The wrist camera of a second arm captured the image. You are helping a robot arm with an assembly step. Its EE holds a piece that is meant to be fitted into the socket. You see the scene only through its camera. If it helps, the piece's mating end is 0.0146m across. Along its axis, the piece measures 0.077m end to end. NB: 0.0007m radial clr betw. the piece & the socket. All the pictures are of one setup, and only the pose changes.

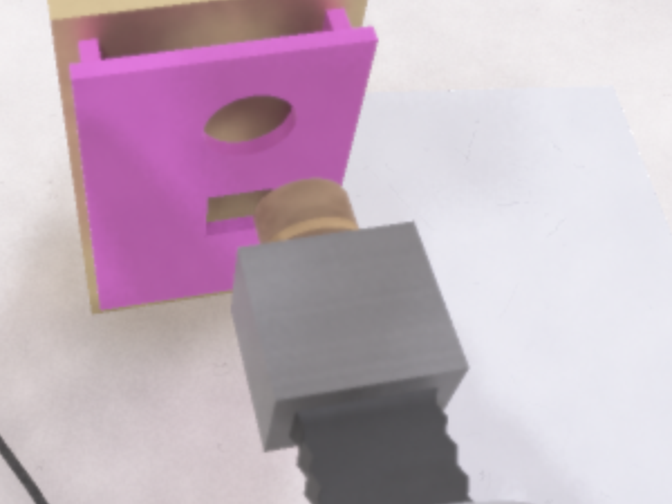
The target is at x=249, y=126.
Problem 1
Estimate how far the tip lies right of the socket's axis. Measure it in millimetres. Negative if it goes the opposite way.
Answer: +4.1
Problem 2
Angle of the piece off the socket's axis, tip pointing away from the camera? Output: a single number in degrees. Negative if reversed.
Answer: 0.0
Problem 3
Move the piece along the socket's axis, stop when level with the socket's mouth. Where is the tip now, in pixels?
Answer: x=268, y=100
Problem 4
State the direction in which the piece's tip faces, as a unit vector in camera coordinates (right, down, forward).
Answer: [-0.18, -0.80, 0.57]
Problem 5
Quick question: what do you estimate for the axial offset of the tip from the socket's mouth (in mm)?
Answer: 20.8 mm

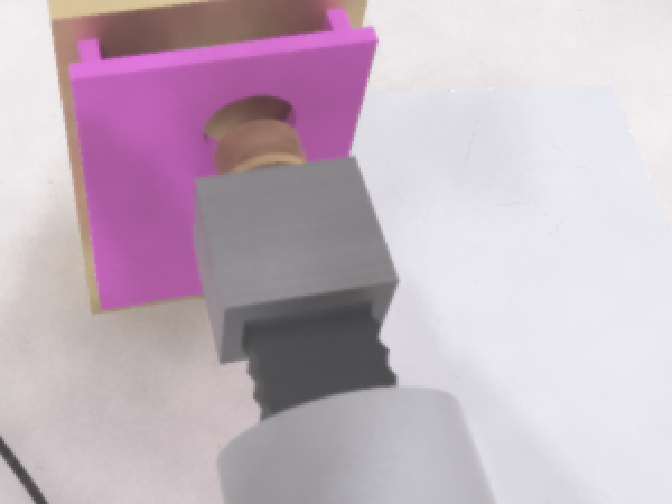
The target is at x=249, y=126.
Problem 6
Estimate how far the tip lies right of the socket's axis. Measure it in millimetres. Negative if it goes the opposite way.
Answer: 0.0
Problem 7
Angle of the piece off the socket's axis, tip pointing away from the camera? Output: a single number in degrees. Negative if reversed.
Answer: +0.1
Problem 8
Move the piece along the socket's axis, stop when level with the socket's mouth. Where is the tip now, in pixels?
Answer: x=249, y=126
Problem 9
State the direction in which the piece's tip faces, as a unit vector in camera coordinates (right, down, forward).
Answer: [-0.18, -0.80, 0.57]
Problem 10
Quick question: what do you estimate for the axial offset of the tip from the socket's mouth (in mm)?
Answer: 4.3 mm

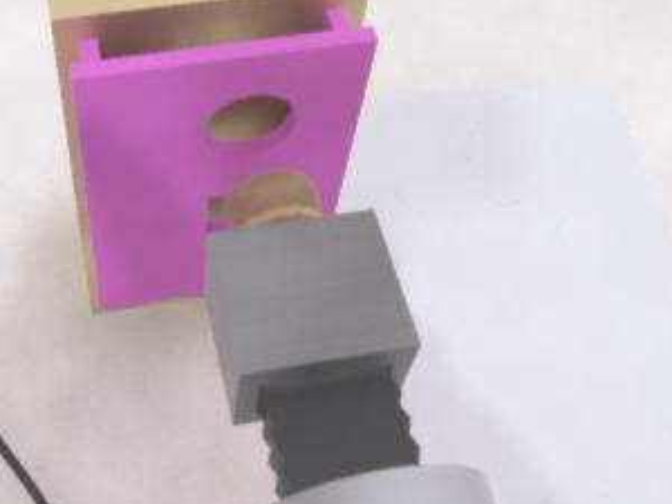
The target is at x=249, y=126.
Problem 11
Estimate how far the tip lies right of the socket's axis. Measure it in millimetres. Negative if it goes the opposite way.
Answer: 0.0
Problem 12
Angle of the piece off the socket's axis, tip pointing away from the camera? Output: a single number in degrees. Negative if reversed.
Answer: 0.0
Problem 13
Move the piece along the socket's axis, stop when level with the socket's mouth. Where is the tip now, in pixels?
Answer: x=249, y=126
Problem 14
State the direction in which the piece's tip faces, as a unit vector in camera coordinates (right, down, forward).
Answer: [-0.18, -0.80, 0.57]
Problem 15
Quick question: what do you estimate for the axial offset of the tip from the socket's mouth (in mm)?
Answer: 14.1 mm

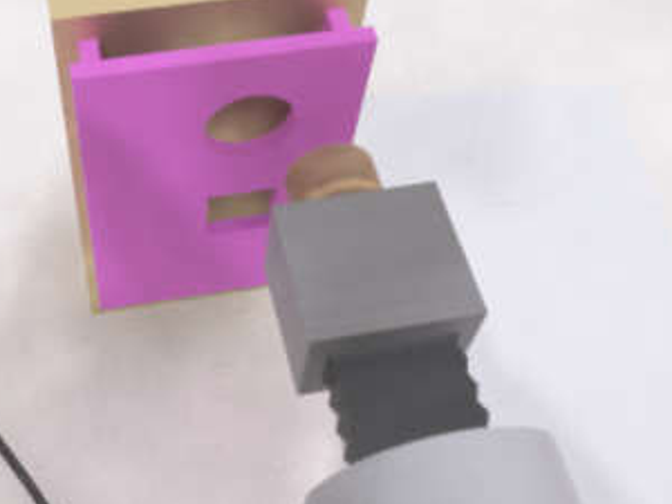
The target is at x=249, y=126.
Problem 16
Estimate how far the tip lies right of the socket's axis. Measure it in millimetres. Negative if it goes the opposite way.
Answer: +10.0
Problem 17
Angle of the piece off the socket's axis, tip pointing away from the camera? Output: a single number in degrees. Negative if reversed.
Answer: 0.0
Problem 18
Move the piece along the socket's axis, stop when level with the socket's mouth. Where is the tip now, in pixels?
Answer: x=309, y=115
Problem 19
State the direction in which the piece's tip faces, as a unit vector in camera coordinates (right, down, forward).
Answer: [-0.18, -0.80, 0.57]
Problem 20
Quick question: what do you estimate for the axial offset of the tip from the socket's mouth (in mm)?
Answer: 11.5 mm

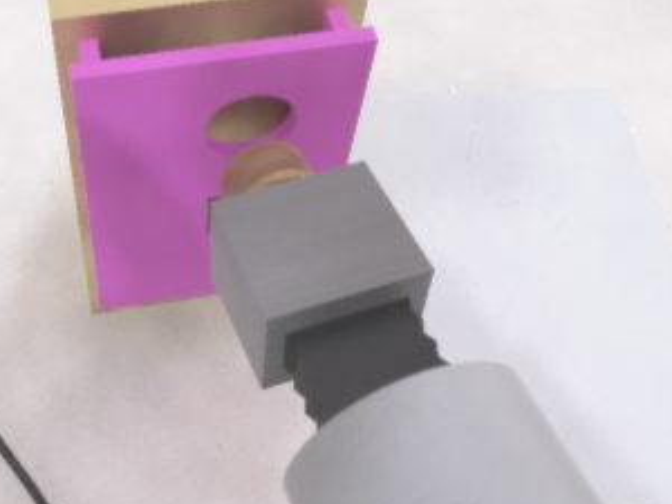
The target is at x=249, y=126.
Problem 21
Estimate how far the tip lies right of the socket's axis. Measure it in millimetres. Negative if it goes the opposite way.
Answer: -0.4
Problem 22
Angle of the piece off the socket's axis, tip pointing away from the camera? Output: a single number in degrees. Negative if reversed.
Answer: +5.4
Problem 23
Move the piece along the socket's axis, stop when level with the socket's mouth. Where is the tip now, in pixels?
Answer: x=249, y=133
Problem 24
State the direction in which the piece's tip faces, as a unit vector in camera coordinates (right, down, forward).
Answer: [-0.32, -0.69, 0.65]
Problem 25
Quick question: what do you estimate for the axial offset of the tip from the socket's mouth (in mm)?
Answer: 8.2 mm
